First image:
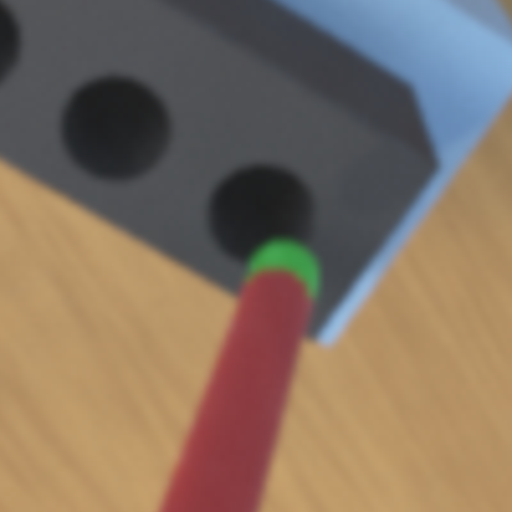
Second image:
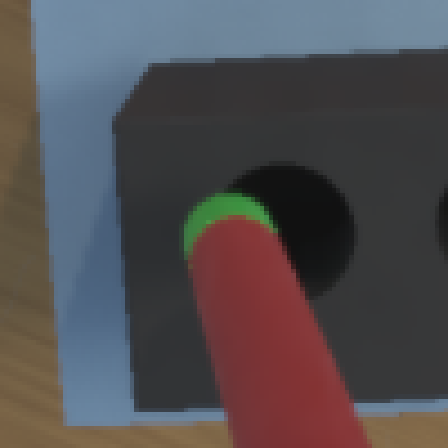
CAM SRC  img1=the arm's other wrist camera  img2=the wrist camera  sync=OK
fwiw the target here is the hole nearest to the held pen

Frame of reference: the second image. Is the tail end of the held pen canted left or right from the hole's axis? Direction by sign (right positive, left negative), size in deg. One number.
8.0
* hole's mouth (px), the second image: [283, 234]
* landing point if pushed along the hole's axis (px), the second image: [233, 216]
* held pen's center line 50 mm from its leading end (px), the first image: [243, 404]

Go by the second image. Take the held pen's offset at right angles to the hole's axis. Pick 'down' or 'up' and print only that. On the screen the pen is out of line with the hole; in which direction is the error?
up
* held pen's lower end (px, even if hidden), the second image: [228, 236]
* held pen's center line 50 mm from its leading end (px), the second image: [268, 353]
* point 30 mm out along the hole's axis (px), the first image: [263, 292]
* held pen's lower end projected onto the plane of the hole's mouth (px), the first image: [283, 246]
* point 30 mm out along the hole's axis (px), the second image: [271, 299]
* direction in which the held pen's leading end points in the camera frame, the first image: [0.18, -0.32, 0.93]
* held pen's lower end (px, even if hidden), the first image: [284, 273]
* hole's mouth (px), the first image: [262, 216]
